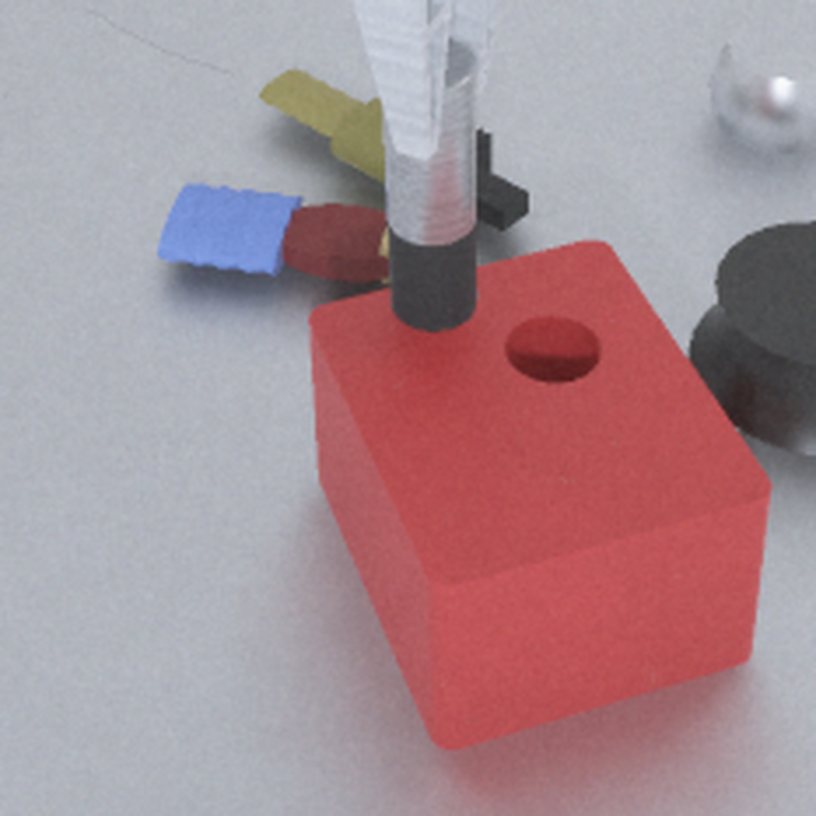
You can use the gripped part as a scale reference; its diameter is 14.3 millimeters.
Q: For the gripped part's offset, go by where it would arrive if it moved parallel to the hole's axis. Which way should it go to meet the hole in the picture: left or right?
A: Right
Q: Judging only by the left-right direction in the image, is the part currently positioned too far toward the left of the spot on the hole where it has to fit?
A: Yes
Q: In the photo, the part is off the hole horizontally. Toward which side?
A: The left side
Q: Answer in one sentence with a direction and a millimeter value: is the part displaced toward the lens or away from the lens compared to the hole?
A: It is displaced 6.8 mm away from the lens.
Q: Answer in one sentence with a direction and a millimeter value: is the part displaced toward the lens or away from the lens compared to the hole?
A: It is displaced 6.8 mm away from the lens.
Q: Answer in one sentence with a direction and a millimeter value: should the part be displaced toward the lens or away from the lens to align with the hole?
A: It should be displaced 6.8 mm toward the lens.
